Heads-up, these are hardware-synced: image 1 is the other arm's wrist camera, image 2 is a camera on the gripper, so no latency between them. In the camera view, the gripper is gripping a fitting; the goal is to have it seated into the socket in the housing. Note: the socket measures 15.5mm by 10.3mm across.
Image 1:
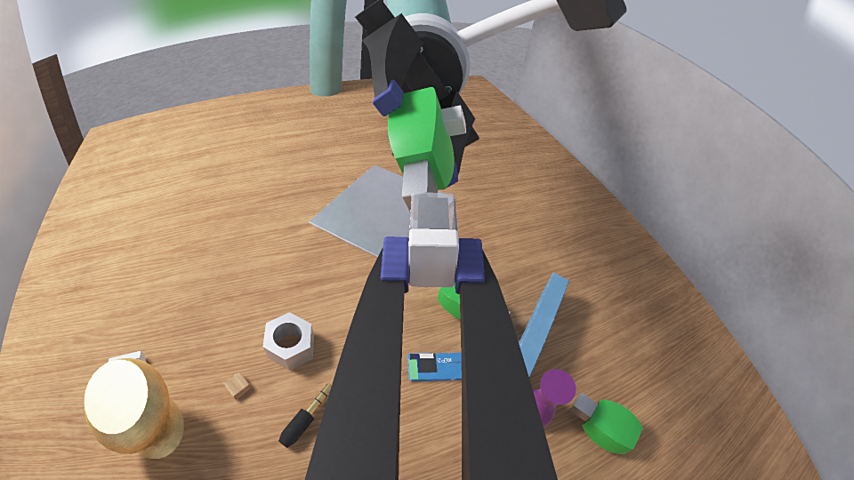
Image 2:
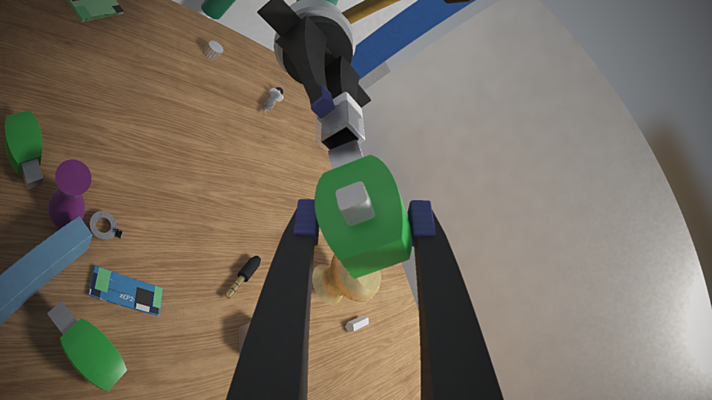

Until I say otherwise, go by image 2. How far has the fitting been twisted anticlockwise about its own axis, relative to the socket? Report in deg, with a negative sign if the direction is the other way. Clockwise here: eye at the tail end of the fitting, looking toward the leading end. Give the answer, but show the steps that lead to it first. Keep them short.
Across its leading end, its midline runs from (331, 157) to (358, 146)
Matched to the socket, that would run from (334, 159) to (356, 143)
So it's rolled about 17° clockwise
Answer: -17

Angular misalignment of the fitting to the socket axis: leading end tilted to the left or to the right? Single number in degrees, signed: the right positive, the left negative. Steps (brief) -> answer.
Leading end at (345, 151)
50 mm back along its center line: (368, 230)
If it were straight, that would be at (349, 240)
The difference has a component of 18.4 px to the right
At about 2.63 px/mm, that's 18.4 / 2.63 = 7.0 mm
Its tail end leans asin(7.0 / 50) = 8° that way, so its leading end points to the left
Answer: -8

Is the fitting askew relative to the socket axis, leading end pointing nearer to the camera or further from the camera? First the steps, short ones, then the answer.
If it were straight, the fitting would be seen about 43° from end-on
It's seen about 38° from end-on
Its tail end leans 43 - 38 = 5° nearer to the camera, so its leading end points further from the camera
Answer: further

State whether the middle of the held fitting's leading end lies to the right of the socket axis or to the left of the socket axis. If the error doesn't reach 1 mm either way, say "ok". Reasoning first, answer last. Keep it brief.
Leading end at (345, 151), socket at (340, 140)
Gap along the axis ≈ 4.0 mm
Pushed straight in, it lands at (345, 146)
Its miss has a component of 4.9 px to the right
Scale that way ≈ 2.05 px/mm
Offset = 4.9 / 2.05 = 2.4 mm
Answer: right

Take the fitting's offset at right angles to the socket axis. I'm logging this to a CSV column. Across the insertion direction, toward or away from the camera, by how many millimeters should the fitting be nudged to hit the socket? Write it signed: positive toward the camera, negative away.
3.9

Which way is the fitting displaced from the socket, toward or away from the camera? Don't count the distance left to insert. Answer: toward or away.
away

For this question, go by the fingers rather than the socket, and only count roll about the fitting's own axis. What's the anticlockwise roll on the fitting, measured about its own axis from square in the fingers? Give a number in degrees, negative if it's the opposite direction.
19
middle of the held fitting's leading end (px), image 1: (420, 207)
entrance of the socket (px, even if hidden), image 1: (432, 214)
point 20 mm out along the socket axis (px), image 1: (432, 181)
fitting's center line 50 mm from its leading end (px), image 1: (423, 124)
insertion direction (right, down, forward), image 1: [-0.01, 0.70, -0.71]
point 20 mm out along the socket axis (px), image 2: (340, 170)
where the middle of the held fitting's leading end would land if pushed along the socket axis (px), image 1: (420, 214)
